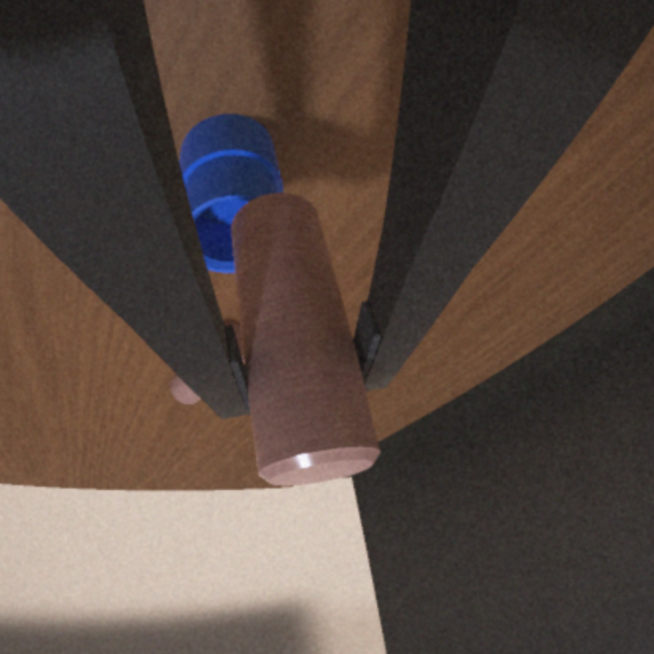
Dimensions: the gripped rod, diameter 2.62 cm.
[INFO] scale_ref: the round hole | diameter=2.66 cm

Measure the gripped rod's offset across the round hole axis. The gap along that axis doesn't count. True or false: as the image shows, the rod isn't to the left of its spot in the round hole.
True

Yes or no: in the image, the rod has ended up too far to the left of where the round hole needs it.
No

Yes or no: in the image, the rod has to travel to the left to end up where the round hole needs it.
Yes

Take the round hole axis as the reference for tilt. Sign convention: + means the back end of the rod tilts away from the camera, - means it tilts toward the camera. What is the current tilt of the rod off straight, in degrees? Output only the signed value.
+2

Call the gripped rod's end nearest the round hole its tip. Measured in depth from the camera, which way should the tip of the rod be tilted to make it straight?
Away from the camera

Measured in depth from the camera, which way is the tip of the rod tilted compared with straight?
Toward the camera

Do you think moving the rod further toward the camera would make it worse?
Yes

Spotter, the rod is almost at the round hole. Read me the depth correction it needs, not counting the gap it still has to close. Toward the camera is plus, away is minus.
-5.8 mm

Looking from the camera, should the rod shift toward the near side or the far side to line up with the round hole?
Far side
